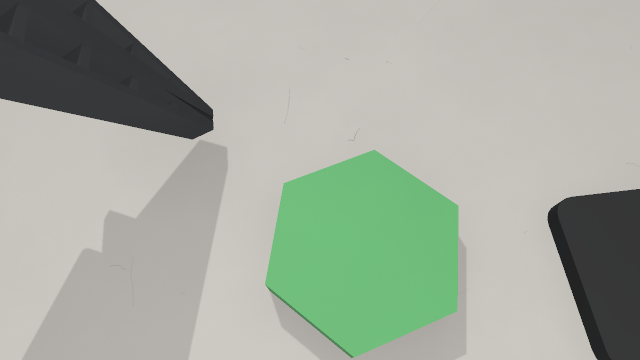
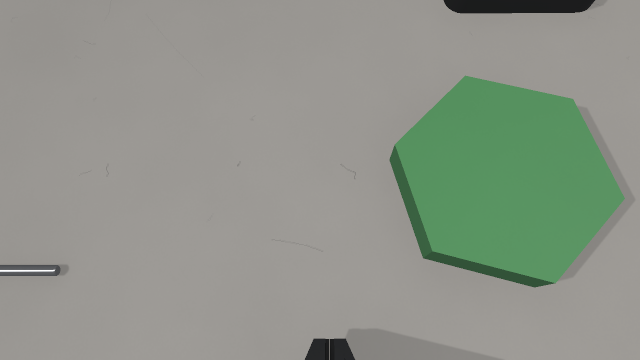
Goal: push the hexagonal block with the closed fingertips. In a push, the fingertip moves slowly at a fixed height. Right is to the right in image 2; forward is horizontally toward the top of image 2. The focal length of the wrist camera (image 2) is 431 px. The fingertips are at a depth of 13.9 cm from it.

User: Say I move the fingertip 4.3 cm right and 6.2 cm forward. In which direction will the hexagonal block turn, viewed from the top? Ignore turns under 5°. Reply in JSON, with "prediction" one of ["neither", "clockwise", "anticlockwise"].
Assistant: {"prediction": "clockwise"}

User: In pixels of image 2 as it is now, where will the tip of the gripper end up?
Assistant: [446, 173]
